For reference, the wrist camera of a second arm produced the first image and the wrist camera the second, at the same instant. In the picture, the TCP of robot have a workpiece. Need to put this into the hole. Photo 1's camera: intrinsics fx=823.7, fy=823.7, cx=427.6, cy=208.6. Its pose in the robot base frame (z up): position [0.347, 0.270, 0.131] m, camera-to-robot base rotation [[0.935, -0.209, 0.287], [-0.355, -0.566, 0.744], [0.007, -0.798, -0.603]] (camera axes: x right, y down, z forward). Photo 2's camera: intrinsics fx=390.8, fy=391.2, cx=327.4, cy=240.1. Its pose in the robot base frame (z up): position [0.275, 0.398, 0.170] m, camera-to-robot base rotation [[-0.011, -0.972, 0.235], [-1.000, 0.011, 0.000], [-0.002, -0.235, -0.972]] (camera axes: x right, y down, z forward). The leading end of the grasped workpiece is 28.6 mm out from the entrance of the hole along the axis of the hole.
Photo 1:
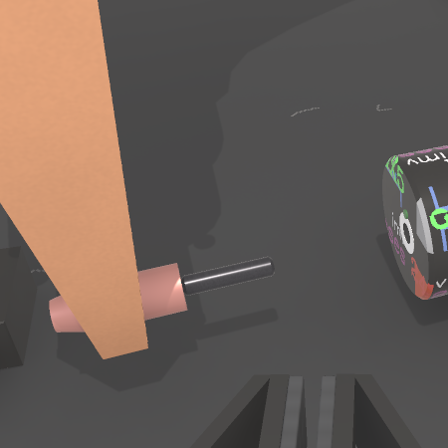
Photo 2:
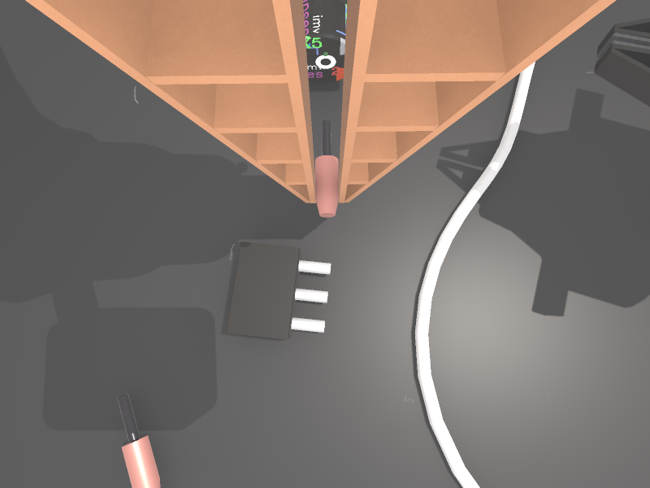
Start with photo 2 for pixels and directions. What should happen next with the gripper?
It's lined up and straight, so guide it straight in.
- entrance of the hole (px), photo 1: x=406, y=233
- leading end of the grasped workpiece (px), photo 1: x=273, y=265
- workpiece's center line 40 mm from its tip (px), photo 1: x=62, y=314
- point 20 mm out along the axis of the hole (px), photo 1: x=314, y=254
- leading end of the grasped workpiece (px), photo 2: x=326, y=121
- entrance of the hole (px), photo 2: x=325, y=61
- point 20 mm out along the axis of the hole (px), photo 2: x=326, y=102
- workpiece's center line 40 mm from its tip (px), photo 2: x=327, y=211
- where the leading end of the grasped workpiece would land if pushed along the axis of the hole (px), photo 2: x=325, y=62
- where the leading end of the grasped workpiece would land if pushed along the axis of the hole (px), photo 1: x=406, y=234
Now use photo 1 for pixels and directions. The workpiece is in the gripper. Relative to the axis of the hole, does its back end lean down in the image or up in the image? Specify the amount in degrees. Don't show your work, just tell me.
0 degrees
